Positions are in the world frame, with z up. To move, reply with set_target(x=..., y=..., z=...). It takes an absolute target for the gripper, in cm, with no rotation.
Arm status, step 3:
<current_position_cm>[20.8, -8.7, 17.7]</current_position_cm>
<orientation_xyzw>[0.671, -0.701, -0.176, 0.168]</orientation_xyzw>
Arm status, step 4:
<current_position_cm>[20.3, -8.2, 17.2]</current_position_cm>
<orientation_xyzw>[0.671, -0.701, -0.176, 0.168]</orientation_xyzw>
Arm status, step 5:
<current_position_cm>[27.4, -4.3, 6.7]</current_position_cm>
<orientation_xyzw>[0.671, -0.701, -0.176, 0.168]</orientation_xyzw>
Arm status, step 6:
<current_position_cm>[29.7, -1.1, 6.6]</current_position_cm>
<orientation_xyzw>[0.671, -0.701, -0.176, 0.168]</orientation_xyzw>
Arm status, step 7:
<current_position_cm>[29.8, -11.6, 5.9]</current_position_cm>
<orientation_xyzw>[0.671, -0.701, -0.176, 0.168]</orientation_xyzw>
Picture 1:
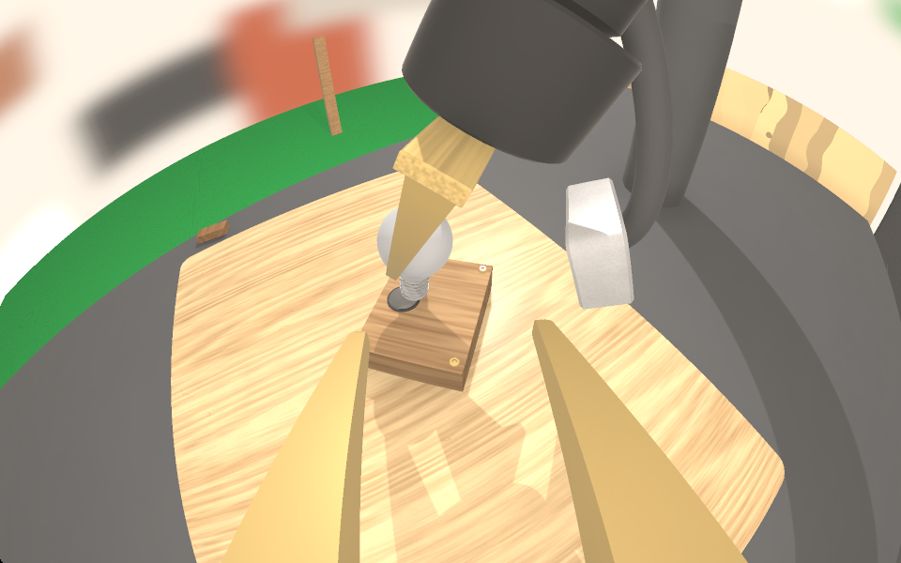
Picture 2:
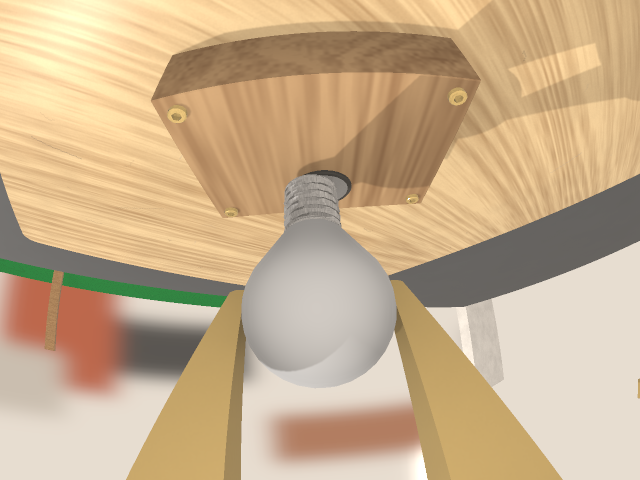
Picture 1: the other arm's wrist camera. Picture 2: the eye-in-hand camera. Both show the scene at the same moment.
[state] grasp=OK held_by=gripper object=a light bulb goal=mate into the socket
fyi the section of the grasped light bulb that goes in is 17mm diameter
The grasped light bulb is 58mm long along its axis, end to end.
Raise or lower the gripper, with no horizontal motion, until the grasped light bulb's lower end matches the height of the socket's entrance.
set_target(x=29.8, y=-11.6, z=5.5)
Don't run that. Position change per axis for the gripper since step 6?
[0.1, -10.5, -0.7]
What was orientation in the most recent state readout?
[0.671, -0.701, -0.176, 0.168]
